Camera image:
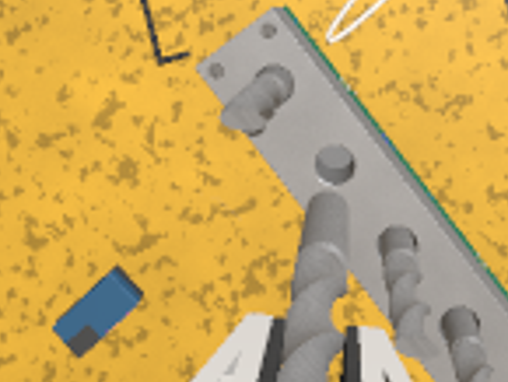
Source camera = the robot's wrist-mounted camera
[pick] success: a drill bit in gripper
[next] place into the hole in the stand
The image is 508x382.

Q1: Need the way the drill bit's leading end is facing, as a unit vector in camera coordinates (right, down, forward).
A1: [0.04, 0.00, 1.00]

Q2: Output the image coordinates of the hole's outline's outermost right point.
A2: (355, 165)

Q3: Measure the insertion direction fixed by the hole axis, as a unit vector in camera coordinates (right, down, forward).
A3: [0.04, 0.00, 1.00]

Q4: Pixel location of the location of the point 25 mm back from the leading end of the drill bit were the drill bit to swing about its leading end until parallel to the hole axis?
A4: (325, 234)

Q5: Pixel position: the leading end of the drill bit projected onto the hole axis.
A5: (331, 210)

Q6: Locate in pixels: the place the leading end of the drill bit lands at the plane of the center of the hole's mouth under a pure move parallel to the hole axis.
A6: (332, 166)

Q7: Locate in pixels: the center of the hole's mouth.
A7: (335, 165)
